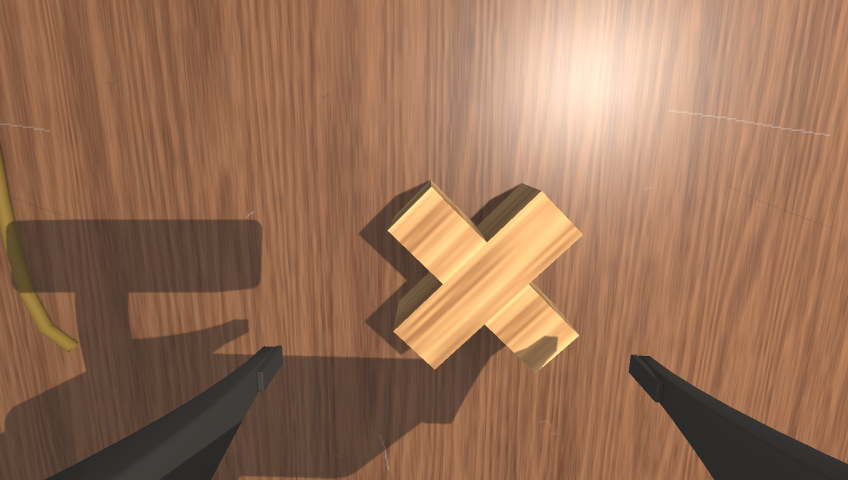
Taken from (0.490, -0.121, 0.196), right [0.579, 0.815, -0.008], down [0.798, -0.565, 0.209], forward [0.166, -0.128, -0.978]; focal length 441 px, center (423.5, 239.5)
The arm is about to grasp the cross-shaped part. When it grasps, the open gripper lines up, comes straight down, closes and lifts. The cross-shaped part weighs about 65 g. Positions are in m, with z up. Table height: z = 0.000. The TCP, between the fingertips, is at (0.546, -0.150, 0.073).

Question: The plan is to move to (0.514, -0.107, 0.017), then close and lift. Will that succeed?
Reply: No.

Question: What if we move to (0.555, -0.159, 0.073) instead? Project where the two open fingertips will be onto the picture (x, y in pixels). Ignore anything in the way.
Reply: (280, 393) and (619, 402)

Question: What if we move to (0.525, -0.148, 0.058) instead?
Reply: (264, 281) and (582, 288)

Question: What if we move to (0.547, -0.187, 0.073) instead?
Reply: (194, 419) and (528, 428)

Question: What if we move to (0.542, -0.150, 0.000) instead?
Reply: (328, 275) and (554, 280)

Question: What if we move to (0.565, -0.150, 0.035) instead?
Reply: (345, 346) and (610, 353)

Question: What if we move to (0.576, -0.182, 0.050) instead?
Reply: (288, 431) and (567, 438)
